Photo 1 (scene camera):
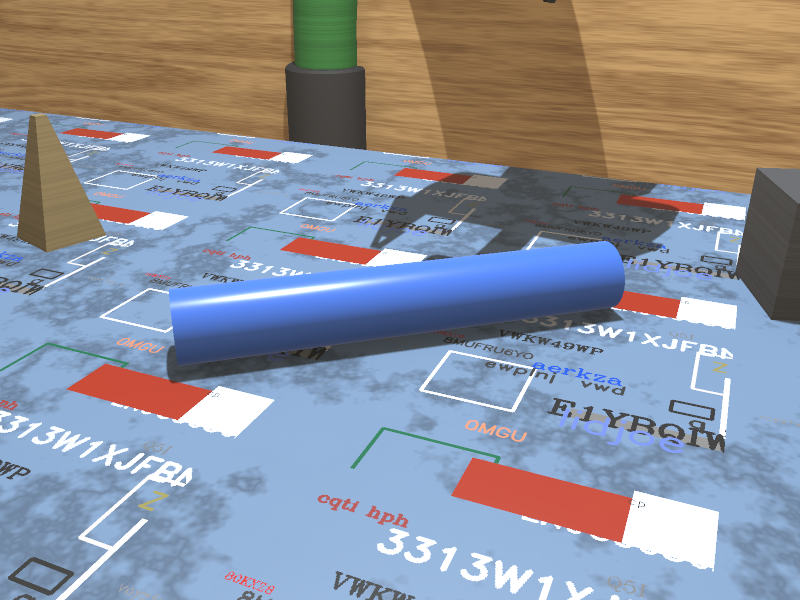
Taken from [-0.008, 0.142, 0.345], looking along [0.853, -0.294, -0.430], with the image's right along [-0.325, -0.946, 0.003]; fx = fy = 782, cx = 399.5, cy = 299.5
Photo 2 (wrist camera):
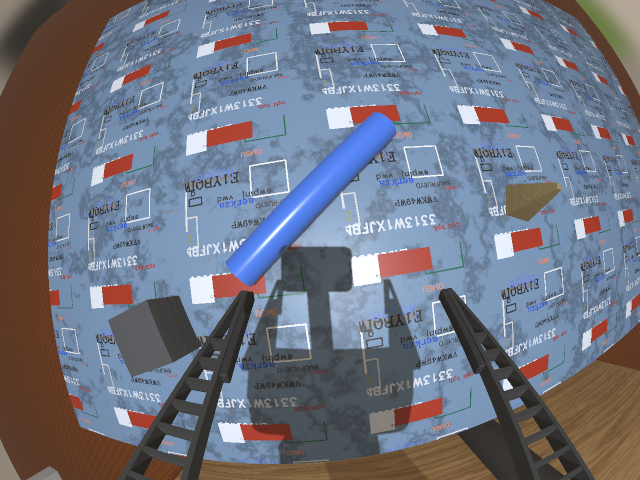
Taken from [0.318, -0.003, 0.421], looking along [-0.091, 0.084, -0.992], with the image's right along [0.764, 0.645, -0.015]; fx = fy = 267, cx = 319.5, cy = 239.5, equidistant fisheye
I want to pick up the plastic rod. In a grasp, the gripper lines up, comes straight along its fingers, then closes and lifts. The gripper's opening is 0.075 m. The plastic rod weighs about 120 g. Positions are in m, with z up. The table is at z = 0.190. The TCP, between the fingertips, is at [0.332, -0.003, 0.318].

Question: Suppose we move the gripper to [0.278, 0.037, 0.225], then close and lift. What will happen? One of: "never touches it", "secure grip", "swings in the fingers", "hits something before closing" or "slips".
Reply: never touches it
